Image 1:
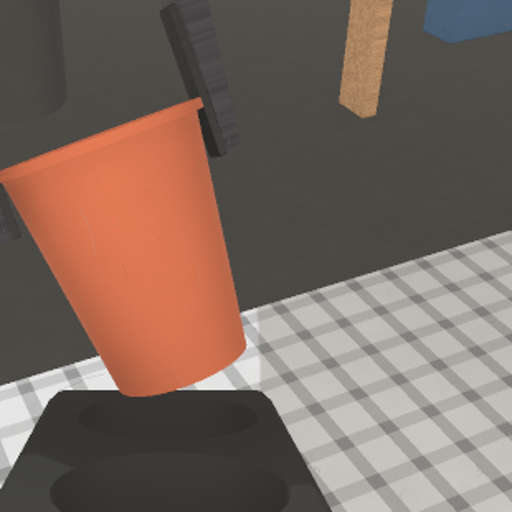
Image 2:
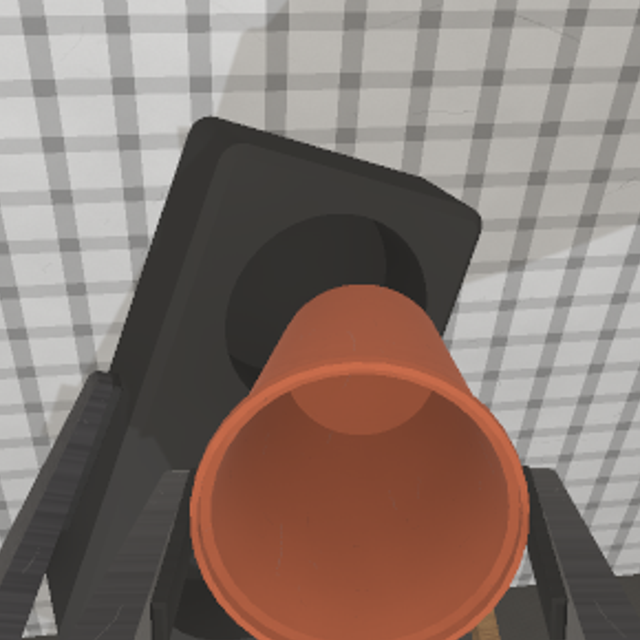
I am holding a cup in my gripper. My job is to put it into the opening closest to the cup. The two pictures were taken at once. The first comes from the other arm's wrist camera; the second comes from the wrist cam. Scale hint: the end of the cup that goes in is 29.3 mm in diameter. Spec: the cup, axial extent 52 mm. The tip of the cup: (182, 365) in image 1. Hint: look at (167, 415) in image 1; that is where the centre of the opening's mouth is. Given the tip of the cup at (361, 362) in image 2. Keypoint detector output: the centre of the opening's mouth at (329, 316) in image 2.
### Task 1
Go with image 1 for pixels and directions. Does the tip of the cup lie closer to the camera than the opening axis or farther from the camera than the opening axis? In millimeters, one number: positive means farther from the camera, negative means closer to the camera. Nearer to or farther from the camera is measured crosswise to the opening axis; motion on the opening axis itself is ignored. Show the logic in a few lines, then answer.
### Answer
Image 1: leading end at (182, 365), opening at (167, 415)
Image 2: leading end at (361, 362), opening at (329, 316)
Let g be the gap along the axis, d the offset away from image 1's camera, and s the offset to the right in image 1
s ≈ 3.2 mm
In image 1 it looks 10.7 mm out along the axis: 0.97 g + 0.25 d = 10.7
In image 2 it looks -1.4 mm across the axis (right is positive): 0.87 d + 0.5 s = -1.4
Solving: g = 11.9 mm, d = -3.4 mm
Answer: -3.4
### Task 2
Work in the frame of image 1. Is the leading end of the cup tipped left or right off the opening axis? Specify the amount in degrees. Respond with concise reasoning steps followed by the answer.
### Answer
Leading end at (182, 365)
50 mm back along its center line: (99, 145)
If it were straight, that would be at (182, 131)
The difference has a component of 82.3 px left
At about 4.83 px/mm, that's 82.3 / 4.83 = 17.0 mm
Its back end leans asin(17.0 / 50) = 20° that way, so its leading end points right
Answer: Right, 20°
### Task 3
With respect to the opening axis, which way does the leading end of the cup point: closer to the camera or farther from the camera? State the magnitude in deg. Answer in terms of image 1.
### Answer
Farther, 7°
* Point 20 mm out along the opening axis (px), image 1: (167, 326)
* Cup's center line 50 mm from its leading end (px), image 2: (360, 511)
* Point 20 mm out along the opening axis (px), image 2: (368, 358)
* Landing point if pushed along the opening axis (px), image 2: (338, 336)
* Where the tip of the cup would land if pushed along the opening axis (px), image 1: (182, 419)
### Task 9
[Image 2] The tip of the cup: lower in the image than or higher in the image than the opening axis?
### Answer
Lower
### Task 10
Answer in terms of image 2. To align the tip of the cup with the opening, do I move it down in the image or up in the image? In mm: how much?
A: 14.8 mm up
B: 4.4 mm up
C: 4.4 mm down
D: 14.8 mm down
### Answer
B
